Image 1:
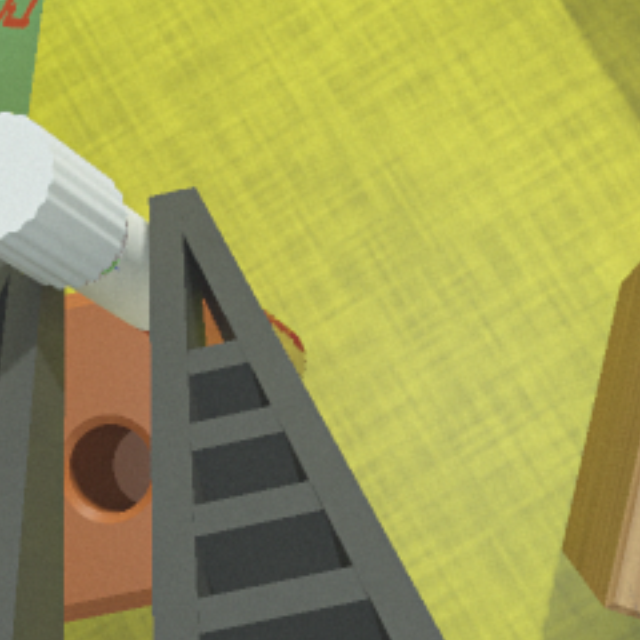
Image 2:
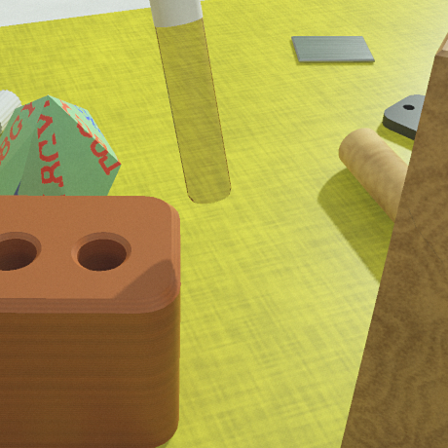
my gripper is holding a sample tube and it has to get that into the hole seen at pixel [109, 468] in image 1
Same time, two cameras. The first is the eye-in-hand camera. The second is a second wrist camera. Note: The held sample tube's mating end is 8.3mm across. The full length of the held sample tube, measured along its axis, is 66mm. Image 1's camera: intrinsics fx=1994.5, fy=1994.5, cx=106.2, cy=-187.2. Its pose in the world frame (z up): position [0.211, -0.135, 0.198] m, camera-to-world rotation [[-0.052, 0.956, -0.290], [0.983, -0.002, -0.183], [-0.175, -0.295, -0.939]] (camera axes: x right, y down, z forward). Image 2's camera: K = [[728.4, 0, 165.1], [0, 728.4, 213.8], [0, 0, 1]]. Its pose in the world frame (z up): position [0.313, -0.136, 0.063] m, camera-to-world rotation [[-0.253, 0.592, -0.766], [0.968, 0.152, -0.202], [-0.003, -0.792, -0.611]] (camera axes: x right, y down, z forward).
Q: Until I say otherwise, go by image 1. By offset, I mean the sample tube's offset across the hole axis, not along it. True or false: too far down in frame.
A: False
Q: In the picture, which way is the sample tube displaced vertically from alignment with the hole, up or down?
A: Up
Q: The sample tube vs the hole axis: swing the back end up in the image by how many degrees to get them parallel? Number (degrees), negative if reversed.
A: -11
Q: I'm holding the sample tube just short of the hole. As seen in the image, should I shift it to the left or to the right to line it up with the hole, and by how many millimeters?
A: To the left, 18.6 mm
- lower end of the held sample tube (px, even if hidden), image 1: [271, 363]
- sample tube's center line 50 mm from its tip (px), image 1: [77, 231]
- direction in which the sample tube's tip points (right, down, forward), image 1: [0.39, 0.44, 0.81]
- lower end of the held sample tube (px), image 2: [210, 195]
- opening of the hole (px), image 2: [101, 250]
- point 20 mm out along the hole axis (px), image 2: [94, 161]
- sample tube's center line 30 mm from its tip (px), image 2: [181, 35]
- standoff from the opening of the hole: 8.0 mm
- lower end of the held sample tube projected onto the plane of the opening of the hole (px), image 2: [208, 228]
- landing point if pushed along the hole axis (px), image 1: [278, 366]
